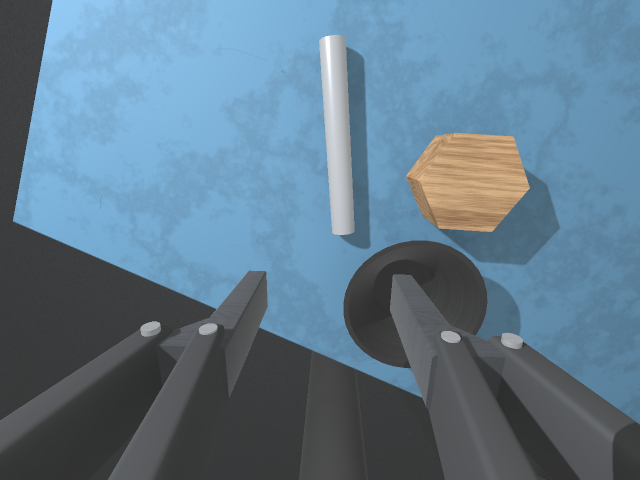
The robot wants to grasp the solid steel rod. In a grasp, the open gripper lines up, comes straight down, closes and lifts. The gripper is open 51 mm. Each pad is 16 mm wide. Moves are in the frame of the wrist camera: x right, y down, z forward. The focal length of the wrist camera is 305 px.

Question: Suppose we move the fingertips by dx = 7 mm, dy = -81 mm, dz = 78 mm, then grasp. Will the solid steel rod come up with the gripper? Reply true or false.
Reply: true

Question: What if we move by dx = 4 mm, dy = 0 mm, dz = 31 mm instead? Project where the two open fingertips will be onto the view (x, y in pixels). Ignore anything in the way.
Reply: (285, 280) and (385, 283)

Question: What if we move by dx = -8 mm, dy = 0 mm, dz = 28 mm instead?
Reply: (260, 280) and (361, 283)

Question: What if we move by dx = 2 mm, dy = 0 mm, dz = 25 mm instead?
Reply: (279, 281) and (383, 284)

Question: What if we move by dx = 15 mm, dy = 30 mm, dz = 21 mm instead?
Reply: (306, 344) and (413, 347)
